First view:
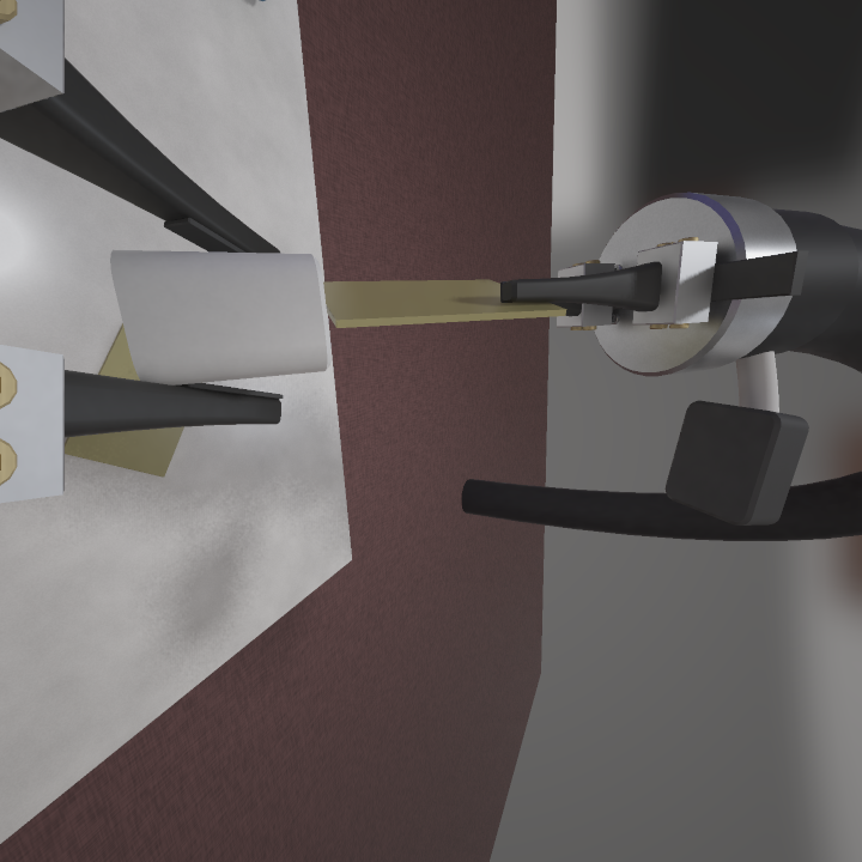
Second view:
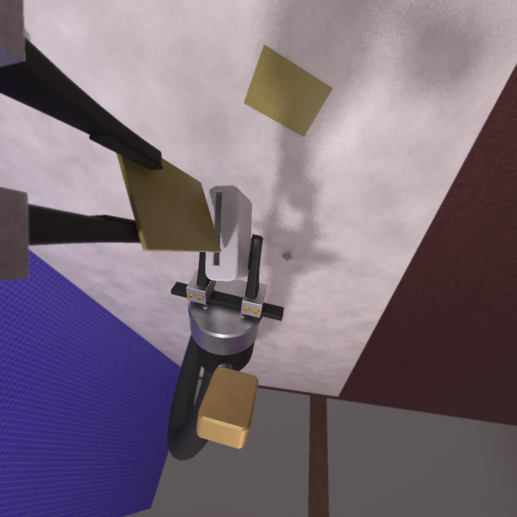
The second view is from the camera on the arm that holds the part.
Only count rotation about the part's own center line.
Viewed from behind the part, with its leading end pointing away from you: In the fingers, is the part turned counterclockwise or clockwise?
Counterclockwise
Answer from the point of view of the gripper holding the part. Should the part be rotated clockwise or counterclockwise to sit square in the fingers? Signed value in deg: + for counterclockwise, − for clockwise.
-17
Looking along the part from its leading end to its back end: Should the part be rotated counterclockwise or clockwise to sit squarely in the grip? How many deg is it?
17° counterclockwise
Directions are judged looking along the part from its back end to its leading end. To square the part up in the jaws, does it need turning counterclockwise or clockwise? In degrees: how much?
17° clockwise
